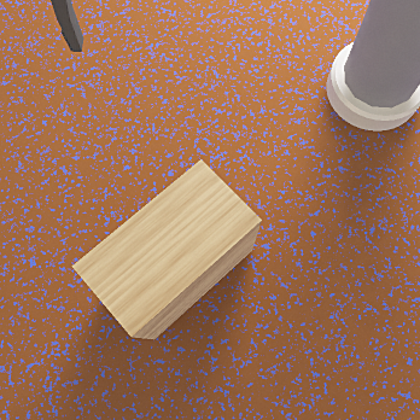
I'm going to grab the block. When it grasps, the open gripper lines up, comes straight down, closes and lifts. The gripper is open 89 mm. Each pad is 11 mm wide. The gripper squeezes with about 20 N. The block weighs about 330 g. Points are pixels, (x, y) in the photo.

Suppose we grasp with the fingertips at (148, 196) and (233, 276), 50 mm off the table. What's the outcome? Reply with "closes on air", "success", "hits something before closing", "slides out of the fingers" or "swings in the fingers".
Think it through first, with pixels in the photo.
Way in: clear.
The fingers overlap it by 32 mm from their tips.
Width at the pads: 59 mm
Once gripped, the pads press on it head-on.
Weight: about 330 g
Center of mass: (175, 257), 18 mm horizontally from the middle of where it's gripped
The pads can hold that.
Answer: success
